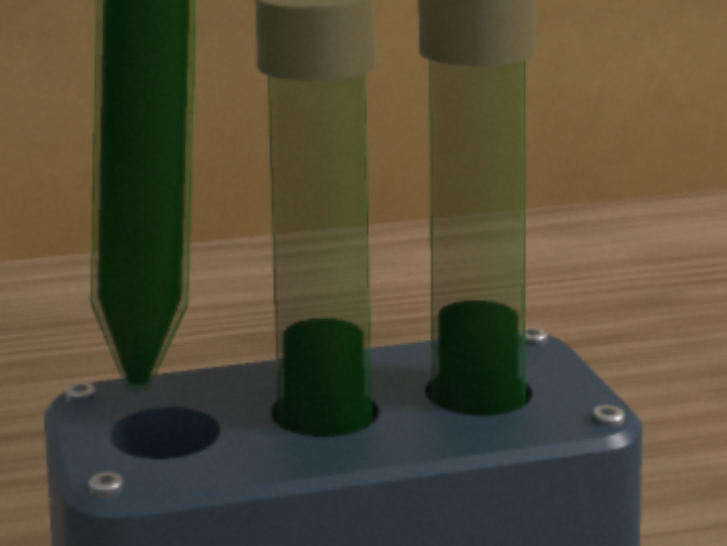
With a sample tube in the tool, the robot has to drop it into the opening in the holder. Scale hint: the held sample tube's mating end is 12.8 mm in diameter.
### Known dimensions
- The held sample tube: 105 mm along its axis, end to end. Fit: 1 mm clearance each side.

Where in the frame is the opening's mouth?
(165, 432)
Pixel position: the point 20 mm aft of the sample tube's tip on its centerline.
(140, 239)
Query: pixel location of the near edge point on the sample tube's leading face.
(137, 391)
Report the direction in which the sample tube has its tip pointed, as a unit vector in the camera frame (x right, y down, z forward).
[-0.03, 0.99, 0.14]
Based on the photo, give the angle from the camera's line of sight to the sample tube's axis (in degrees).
68
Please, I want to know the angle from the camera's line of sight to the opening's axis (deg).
63
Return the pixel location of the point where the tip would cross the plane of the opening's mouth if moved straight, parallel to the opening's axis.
(140, 443)
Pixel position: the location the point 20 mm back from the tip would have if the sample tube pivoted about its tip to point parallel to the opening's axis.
(130, 242)
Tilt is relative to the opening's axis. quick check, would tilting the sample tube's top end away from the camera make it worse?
yes
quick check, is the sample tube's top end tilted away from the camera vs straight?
yes
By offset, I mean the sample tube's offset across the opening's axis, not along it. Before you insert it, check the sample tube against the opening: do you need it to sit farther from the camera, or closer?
Farther
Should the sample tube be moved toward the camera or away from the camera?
away from the camera
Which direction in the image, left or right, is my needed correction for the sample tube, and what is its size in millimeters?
Right, 3.4 mm
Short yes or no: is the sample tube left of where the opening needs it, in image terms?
Yes
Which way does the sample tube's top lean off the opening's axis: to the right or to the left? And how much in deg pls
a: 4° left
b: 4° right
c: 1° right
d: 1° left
b
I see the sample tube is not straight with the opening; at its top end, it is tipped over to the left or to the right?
It is tipped to the right.
